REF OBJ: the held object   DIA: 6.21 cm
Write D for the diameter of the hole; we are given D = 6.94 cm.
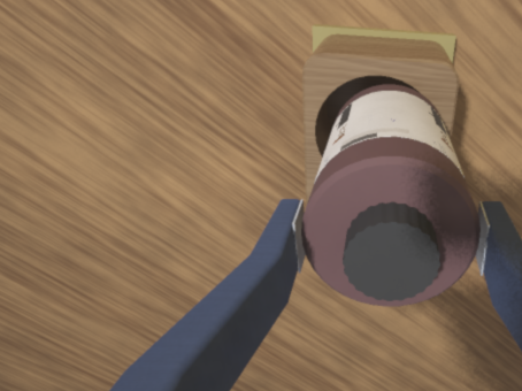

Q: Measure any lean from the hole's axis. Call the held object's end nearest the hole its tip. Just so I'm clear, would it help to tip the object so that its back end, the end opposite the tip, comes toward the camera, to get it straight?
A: No
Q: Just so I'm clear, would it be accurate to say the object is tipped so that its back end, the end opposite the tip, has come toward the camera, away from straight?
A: Yes
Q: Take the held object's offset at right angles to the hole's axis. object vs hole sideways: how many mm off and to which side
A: 7.2 mm, right
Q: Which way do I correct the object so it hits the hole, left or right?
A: left
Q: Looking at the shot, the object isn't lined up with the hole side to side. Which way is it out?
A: Right
